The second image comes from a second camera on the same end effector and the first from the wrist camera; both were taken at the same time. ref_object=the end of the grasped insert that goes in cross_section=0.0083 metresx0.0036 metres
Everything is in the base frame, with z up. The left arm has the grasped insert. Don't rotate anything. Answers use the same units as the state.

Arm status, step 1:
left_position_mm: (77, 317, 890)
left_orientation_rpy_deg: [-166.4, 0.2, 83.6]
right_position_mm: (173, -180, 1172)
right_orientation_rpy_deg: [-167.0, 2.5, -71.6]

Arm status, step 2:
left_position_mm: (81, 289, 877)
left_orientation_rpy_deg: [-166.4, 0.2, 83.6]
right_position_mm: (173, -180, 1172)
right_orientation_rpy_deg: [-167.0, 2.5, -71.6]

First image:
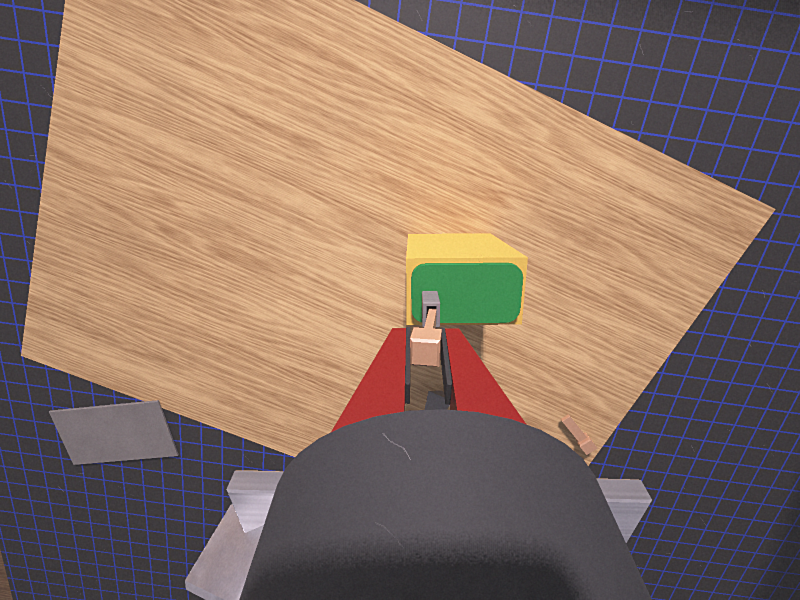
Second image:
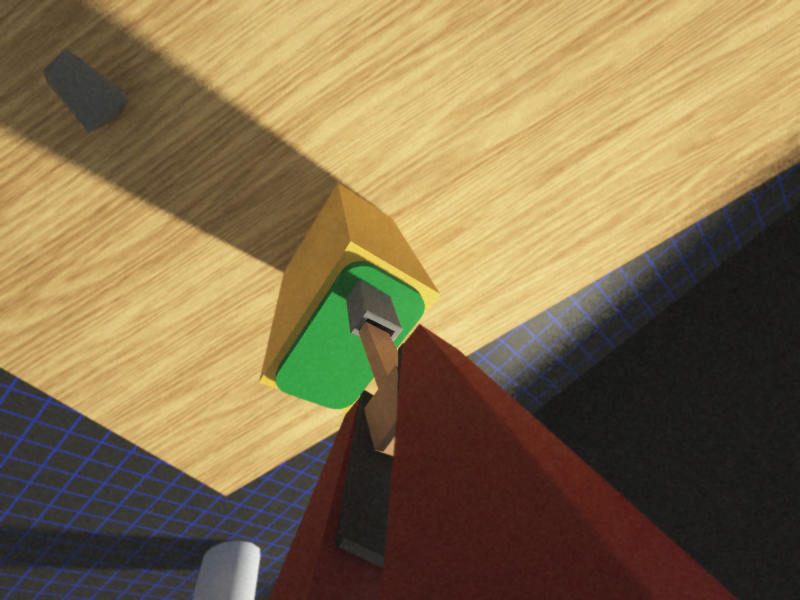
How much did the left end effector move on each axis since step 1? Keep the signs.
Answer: (4, -28, -13)
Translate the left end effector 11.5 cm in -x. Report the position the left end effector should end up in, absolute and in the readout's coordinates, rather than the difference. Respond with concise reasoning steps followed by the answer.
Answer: Now at (81, 289, 877)
Move by (-115, 0, 0)
x: 81 - 115 = -34
y: 289 + 0 = 289
z: 877 + 0 = 877
Answer: (-34, 289, 877)
